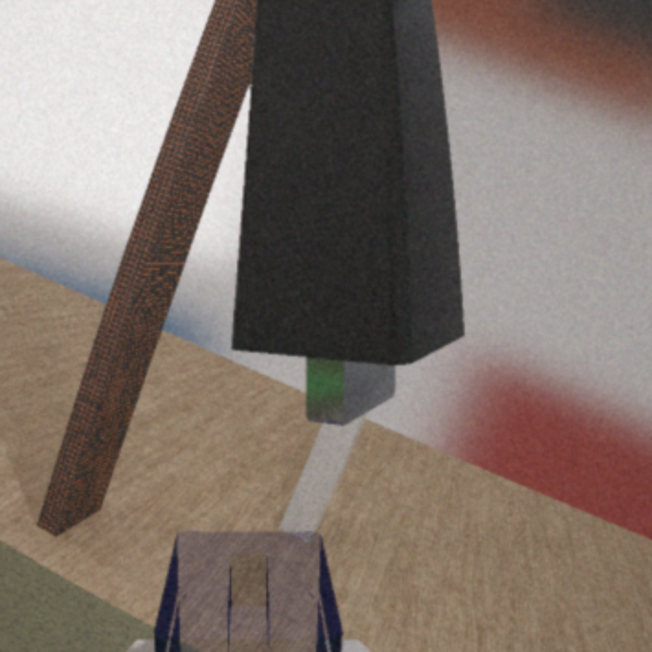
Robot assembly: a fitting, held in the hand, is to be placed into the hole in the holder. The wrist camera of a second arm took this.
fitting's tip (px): (353, 408)
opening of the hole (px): (248, 578)
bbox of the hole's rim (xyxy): [227, 553, 269, 606]
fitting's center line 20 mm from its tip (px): (353, 187)
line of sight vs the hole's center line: 64 degrees
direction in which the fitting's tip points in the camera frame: [0.02, 0.99, 0.14]
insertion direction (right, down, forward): [0.00, 0.99, 0.12]
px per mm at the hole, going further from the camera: 4.3
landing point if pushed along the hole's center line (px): (346, 586)
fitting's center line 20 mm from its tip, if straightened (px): (355, 187)
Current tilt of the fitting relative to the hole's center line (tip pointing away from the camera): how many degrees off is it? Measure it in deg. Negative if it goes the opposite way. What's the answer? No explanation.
+1
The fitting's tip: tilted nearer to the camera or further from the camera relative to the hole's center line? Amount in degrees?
1 degree further
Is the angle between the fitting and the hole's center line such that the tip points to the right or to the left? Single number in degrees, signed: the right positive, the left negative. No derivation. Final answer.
+1
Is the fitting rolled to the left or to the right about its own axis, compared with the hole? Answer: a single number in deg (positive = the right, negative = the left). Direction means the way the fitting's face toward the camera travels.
-32
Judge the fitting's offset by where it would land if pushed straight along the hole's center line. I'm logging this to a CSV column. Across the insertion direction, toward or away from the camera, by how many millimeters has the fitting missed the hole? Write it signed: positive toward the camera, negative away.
1.6
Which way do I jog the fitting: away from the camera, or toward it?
away
